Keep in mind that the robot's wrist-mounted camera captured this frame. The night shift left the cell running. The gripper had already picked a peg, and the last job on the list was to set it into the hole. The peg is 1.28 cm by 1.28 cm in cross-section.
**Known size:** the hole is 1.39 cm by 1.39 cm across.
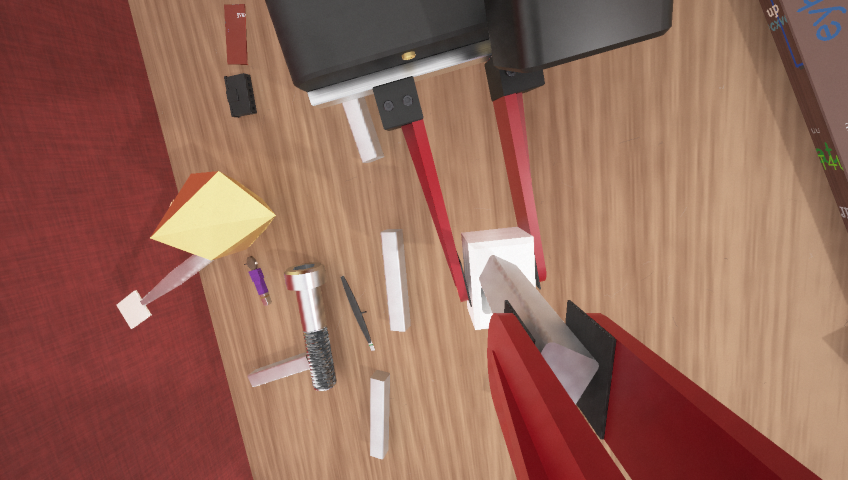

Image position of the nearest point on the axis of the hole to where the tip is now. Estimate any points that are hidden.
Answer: (502, 308)

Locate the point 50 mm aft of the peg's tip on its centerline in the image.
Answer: (529, 325)

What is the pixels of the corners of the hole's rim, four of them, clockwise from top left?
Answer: (480, 285), (511, 282), (512, 311), (482, 314)

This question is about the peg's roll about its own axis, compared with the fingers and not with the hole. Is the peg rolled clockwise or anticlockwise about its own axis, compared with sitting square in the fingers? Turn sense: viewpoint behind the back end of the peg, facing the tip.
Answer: clockwise

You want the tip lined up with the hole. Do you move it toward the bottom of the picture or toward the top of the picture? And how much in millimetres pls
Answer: down, 15 mm

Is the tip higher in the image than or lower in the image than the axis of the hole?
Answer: higher

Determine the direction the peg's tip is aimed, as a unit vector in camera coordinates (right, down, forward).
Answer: [0.02, -0.23, 0.97]

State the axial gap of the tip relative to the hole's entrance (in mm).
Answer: 11 mm

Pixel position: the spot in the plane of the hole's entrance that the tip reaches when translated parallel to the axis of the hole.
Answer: (492, 266)

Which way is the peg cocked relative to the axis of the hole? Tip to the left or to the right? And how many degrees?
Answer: right, 2°

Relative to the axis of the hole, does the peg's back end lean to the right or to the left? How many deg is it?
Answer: left, 2°

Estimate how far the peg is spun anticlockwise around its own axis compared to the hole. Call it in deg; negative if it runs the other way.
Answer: -31

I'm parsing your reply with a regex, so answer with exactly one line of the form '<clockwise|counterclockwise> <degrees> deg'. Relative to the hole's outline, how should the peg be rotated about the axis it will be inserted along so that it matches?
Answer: counterclockwise 31 deg

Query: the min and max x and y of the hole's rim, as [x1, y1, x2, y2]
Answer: [480, 282, 512, 314]

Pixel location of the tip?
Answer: (498, 273)

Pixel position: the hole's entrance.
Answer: (496, 298)
